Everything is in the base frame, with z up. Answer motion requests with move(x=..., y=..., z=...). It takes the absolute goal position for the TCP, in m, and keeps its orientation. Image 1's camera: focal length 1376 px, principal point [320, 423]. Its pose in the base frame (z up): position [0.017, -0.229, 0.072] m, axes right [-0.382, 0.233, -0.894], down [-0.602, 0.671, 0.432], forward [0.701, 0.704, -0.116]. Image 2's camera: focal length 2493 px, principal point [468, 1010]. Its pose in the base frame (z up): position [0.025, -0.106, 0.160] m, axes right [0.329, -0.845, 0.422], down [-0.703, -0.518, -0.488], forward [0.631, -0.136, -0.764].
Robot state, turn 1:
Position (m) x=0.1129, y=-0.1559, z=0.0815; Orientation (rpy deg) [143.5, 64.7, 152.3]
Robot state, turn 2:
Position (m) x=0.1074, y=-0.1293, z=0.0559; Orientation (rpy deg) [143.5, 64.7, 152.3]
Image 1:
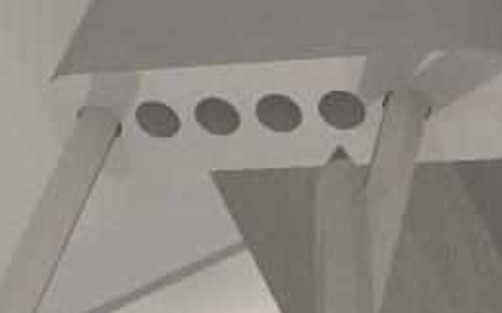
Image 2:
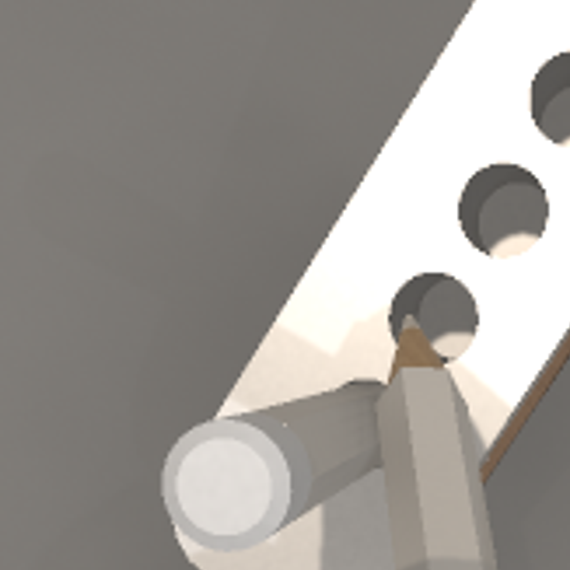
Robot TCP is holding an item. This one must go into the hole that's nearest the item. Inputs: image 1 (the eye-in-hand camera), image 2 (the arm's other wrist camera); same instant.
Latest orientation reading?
[143.5, 64.7, 152.3]
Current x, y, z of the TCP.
x=0.1074, y=-0.1293, z=0.0559
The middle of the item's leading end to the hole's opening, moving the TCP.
move(x=0.1142, y=-0.1310, z=0.0520)
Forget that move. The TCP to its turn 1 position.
move(x=0.1129, y=-0.1559, z=0.0815)
